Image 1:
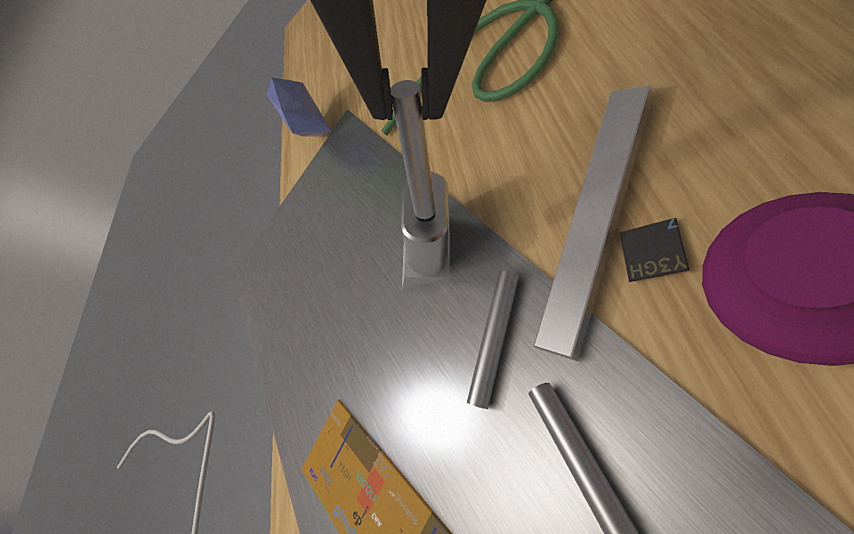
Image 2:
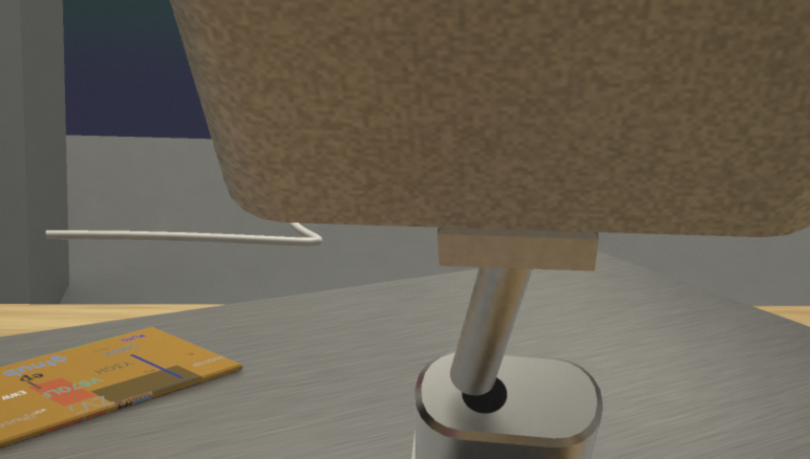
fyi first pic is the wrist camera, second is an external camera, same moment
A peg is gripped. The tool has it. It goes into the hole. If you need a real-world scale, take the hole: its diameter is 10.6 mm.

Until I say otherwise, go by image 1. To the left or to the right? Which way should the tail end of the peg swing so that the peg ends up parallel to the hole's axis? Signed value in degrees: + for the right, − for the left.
4

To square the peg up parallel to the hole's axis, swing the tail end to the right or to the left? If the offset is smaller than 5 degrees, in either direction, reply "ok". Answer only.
ok

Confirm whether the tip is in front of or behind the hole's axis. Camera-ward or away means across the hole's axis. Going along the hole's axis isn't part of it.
In front

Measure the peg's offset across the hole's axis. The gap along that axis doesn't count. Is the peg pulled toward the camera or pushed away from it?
pulled

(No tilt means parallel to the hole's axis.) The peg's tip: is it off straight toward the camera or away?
Toward, by 8°.

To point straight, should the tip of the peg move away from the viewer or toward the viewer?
away

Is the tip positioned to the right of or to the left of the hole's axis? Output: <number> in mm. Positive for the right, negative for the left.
-0.3
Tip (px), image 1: (424, 210)
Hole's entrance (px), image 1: (425, 213)
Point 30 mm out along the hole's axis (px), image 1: (422, 176)
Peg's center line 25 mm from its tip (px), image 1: (418, 172)
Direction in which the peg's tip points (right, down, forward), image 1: [0.10, 0.53, 0.84]
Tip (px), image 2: (472, 376)
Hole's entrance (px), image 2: (484, 393)
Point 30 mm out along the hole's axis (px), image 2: (491, 318)
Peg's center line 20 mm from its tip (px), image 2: (489, 321)
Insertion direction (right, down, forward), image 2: [0.01, 0.64, 0.77]
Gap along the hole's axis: 7.0 mm
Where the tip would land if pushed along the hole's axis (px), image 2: (471, 392)
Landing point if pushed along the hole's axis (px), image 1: (425, 218)
